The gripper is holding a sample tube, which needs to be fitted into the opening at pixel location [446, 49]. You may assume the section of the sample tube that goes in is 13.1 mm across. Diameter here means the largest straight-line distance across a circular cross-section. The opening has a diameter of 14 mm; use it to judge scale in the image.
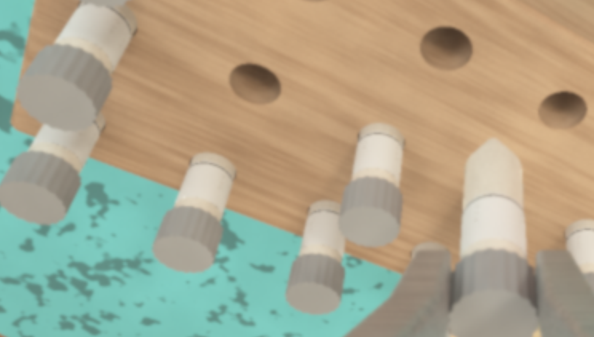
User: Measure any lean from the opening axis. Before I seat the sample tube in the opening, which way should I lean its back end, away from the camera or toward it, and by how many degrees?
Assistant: Away from the camera, by 10.6 degrees.
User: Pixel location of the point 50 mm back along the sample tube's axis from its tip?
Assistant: [493, 280]
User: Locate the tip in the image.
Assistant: [493, 143]
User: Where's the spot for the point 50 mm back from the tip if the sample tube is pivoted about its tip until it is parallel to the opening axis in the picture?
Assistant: [494, 312]
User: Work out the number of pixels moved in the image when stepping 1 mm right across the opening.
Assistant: 3.8
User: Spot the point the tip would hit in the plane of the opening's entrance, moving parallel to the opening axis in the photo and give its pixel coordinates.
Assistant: [492, 69]
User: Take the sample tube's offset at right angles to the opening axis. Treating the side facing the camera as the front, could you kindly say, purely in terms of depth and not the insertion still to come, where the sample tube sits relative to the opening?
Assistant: Behind it
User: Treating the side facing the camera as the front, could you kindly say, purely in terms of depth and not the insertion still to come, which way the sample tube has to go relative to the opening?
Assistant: Toward the front
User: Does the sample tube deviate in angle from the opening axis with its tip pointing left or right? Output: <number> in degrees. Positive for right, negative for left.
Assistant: 0.8
